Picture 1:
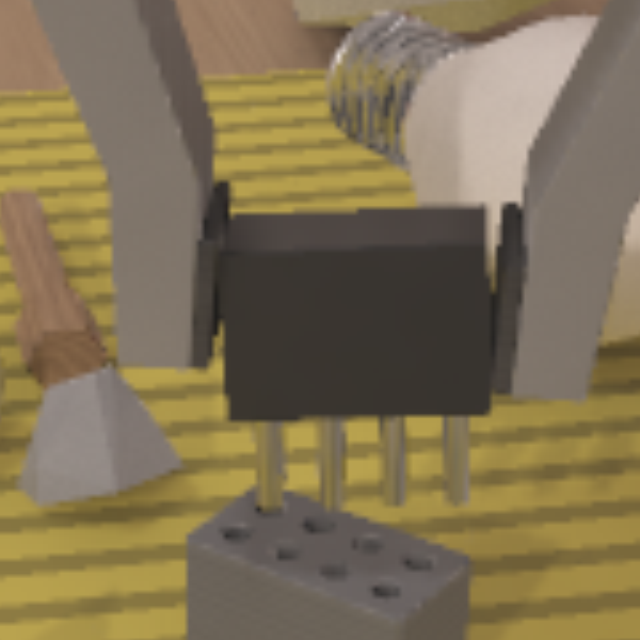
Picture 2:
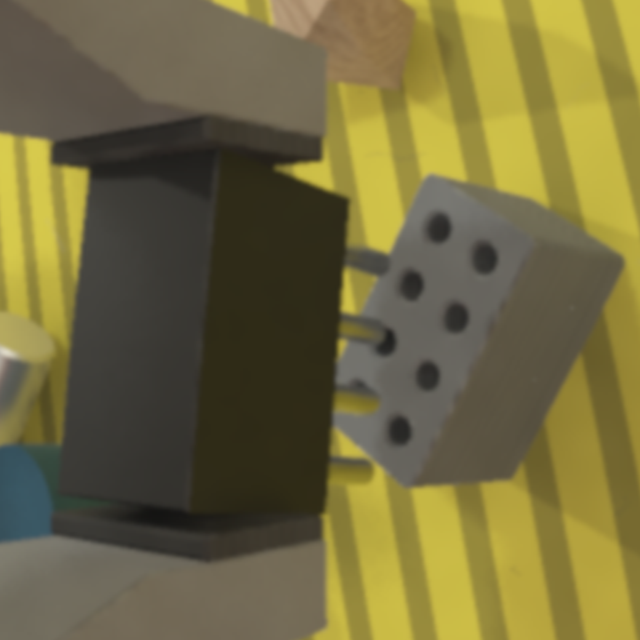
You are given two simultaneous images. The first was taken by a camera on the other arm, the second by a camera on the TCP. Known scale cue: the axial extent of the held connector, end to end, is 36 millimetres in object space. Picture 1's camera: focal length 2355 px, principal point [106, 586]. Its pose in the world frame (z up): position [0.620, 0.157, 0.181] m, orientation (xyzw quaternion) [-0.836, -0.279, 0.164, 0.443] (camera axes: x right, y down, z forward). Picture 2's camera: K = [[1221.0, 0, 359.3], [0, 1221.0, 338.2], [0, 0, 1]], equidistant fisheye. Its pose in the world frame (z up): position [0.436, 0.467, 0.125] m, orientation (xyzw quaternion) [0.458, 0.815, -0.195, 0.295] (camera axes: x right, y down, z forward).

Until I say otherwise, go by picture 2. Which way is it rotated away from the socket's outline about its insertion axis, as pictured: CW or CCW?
CCW
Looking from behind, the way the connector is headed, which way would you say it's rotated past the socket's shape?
Counterclockwise.
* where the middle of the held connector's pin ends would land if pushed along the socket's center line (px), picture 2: [399, 368]
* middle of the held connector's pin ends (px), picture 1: [364, 490]
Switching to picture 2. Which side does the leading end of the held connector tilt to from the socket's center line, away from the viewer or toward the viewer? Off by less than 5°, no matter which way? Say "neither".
away
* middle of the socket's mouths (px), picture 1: [327, 546]
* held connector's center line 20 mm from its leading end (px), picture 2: [235, 346]
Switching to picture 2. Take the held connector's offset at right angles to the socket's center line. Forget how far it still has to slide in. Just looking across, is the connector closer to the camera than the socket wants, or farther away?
farther away
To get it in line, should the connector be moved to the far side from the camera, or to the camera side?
To the camera side, 2 mm.
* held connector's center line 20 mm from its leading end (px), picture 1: [358, 346]
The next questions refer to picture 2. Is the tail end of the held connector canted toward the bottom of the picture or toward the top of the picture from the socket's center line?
up
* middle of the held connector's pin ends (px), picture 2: [342, 366]
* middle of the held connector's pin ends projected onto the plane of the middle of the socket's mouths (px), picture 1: [361, 558]
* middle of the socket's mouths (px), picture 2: [417, 330]
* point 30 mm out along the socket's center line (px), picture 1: [333, 348]
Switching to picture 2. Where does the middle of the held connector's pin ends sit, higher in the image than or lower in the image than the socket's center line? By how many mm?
lower, 5 mm
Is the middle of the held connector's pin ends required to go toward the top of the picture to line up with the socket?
yes
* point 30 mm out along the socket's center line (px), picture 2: [236, 315]
